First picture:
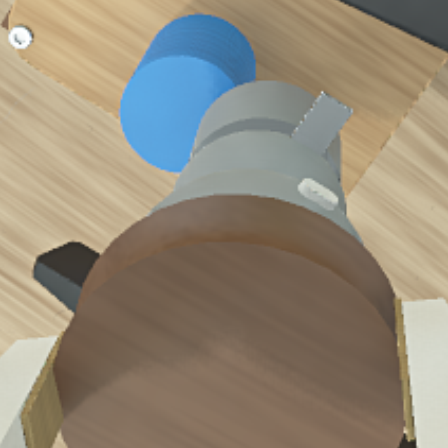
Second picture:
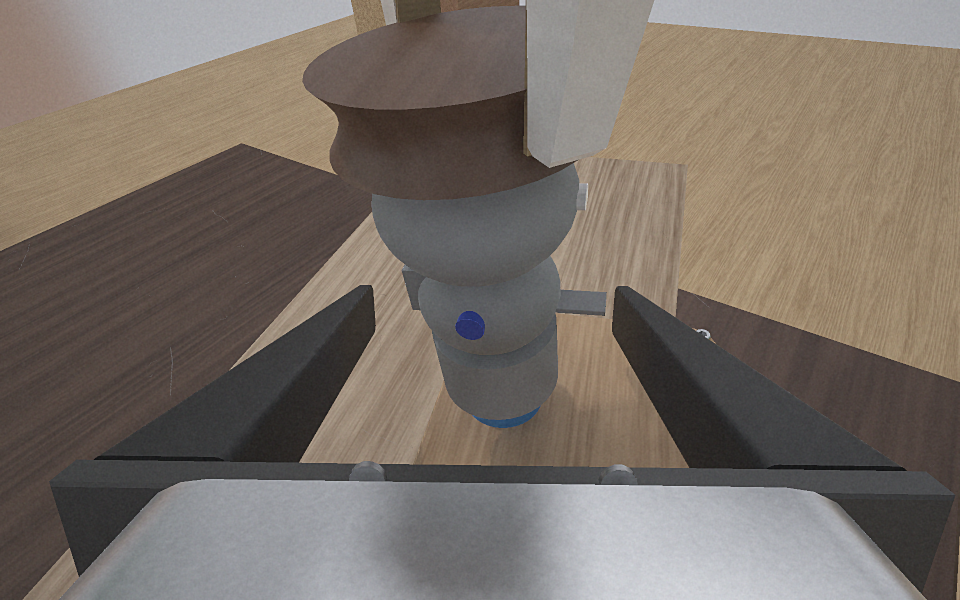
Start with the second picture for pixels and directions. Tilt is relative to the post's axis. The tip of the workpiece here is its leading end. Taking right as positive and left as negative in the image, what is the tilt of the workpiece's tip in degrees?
3°

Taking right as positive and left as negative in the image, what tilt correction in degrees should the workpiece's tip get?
-3°

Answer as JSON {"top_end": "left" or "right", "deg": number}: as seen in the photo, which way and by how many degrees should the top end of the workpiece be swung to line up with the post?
{"top_end": "right", "deg": 3}

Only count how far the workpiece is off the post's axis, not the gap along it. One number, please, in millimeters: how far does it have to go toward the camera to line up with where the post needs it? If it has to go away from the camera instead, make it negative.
-19 mm

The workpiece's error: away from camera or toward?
Toward the camera.
